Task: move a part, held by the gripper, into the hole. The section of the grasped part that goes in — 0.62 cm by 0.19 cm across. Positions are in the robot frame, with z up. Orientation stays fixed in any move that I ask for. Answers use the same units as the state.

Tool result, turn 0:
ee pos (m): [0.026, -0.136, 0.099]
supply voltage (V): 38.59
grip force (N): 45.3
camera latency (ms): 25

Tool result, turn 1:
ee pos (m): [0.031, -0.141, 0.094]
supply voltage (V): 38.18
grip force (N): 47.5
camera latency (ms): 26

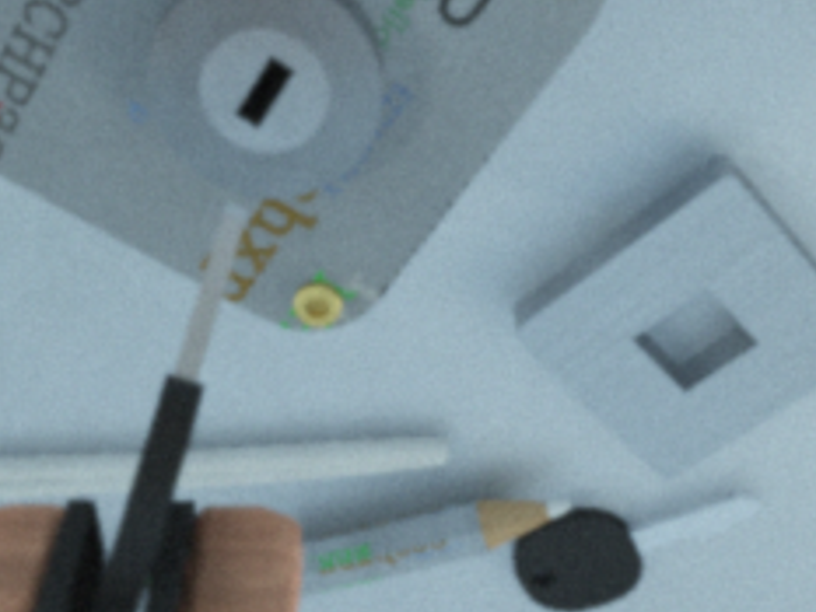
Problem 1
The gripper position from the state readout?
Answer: [0.031, -0.141, 0.094]
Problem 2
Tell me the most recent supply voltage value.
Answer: 38.18 V
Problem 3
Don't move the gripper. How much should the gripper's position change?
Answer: [0.000, 0.000, 0.000]
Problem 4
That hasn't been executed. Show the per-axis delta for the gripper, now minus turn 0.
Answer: [0.005, -0.005, -0.005]
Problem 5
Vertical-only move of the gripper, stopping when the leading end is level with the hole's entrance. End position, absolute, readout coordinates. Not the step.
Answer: [0.031, -0.141, 0.074]
